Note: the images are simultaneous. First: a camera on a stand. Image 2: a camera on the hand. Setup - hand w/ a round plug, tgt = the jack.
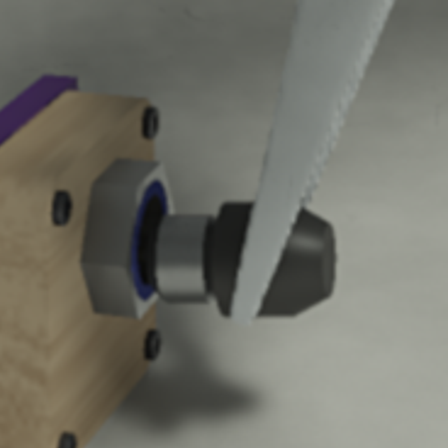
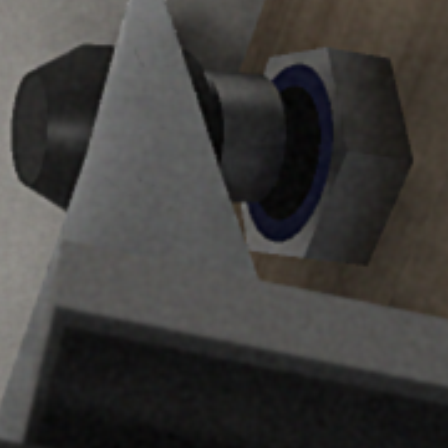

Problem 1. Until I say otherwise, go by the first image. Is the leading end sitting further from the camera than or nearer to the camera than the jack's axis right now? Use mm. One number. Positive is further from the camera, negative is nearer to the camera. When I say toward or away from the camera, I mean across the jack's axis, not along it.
2
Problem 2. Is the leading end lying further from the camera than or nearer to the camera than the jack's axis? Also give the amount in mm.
further, 2 mm
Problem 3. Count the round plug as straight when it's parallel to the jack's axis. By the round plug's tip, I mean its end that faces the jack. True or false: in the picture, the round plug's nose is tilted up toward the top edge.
False
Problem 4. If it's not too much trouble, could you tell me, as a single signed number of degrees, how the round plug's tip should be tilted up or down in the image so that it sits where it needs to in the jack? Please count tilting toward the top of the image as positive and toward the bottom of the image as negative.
+5°
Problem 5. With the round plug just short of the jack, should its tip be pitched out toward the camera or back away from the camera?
Back away from the camera
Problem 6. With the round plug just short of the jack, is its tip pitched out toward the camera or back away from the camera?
Out toward the camera
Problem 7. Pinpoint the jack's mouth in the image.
(150, 240)
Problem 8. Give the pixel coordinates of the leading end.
(154, 258)
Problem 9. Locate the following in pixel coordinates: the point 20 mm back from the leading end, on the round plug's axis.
(255, 259)
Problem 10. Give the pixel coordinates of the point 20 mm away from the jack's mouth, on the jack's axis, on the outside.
(250, 250)
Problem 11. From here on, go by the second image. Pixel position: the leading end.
(270, 139)
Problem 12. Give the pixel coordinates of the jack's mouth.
(285, 152)
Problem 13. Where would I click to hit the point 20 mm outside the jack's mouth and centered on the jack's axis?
(146, 132)
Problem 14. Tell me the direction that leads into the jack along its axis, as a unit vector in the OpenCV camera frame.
[0.95, 0.13, 0.28]
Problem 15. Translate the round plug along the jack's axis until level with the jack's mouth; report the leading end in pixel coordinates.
(275, 139)
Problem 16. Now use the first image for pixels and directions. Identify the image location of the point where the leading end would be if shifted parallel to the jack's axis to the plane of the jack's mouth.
(151, 258)
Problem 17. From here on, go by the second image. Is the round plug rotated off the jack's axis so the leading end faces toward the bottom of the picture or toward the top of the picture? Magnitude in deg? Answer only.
up, 5°
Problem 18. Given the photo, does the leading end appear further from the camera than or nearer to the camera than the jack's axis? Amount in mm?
further, 4 mm
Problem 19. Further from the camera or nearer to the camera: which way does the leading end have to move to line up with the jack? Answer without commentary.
nearer
